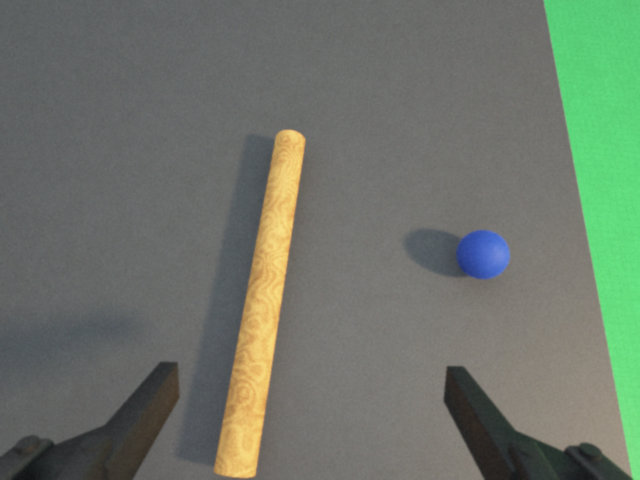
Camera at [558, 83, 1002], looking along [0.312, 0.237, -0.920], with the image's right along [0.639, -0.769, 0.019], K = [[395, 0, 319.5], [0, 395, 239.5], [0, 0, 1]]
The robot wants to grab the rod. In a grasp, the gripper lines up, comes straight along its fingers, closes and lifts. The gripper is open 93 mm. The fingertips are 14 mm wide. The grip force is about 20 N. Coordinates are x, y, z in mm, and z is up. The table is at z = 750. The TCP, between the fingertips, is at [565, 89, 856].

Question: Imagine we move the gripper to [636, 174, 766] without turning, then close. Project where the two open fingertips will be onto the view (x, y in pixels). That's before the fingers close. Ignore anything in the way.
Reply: [212, 215] and [352, 217]

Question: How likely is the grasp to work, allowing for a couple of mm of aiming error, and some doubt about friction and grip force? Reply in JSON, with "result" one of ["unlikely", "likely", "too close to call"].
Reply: {"result": "likely"}
